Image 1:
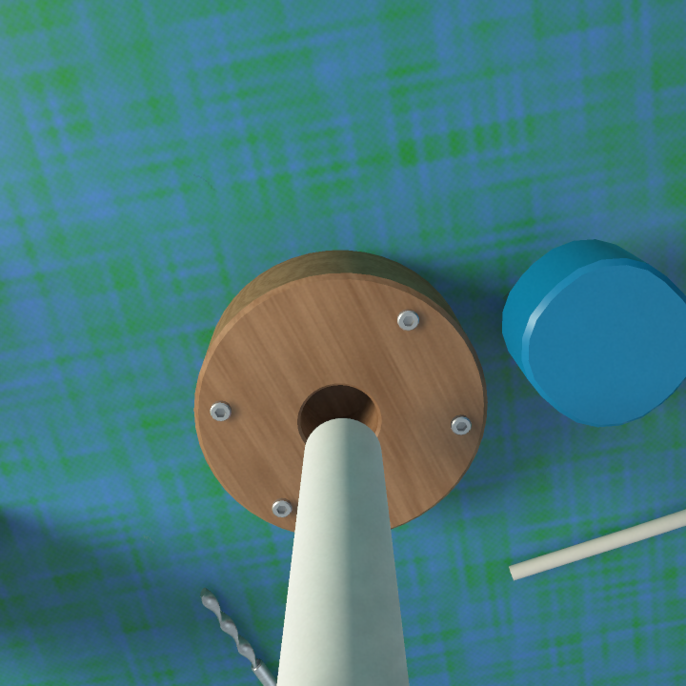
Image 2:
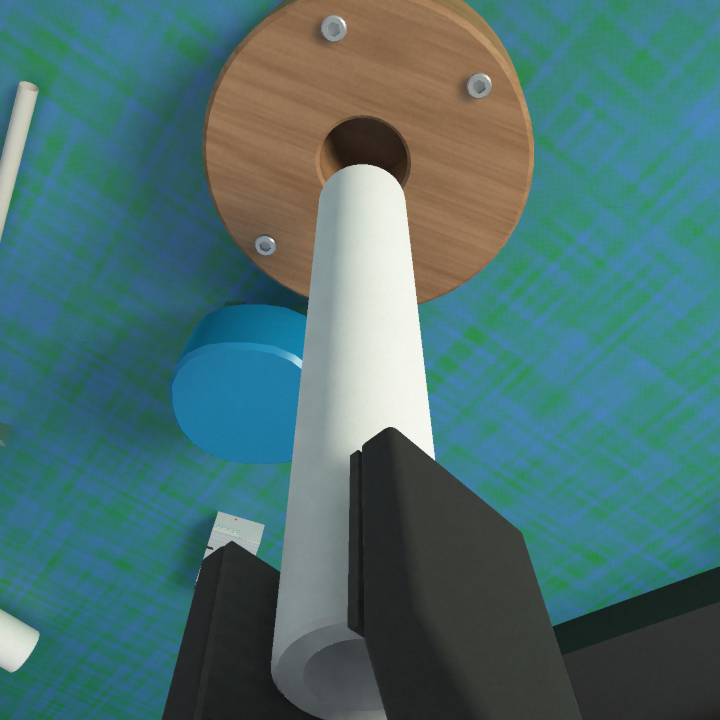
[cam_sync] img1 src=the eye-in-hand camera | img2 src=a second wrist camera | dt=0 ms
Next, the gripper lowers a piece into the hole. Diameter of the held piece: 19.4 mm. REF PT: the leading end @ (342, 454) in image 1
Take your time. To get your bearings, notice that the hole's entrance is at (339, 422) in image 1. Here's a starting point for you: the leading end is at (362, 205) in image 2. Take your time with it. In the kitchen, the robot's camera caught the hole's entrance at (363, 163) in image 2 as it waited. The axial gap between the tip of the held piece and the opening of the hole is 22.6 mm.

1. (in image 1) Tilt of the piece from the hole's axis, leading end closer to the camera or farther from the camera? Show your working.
Leading end at (342, 454)
50 mm back along its center line: (342, 567)
If it were straight, that would be at (354, 584)
The difference has a component of 17.6 px closer to the camera
At about 4.41 px/mm, that's 17.6 / 4.41 = 4.0 mm
Its tail end leans asin(4.0 / 50) = 5° that way, so its leading end points farther from the camera
So: Farther

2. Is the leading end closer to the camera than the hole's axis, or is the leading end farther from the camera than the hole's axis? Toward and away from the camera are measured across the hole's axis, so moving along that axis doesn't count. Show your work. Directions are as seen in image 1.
Image 1: leading end at (342, 454), hole at (339, 422)
Image 2: leading end at (362, 205), hole at (363, 163)
Let g be the gap along the axis, d the offset away from image 1's camera, and s the offset to the right in image 1
s ≈ 0.2 mm
In image 1 it looks 8.0 mm out along the axis: 0.45 g + 0.89 d = 8.0
In image 2 it looks 9.0 mm out along the axis: 0.34 g - 0.46 d + 0.82 s = 9.0
Solving: g = 22.7 mm, d = -2.5 mm
So: Closer
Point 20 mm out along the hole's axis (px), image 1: (342, 457)
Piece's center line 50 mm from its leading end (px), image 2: (362, 327)
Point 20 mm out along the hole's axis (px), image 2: (355, 194)
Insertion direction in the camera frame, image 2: [0.08, -0.55, 0.83]
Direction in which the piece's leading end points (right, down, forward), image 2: [0.00, -0.58, 0.82]
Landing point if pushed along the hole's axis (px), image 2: (369, 170)
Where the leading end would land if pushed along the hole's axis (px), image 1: (339, 414)
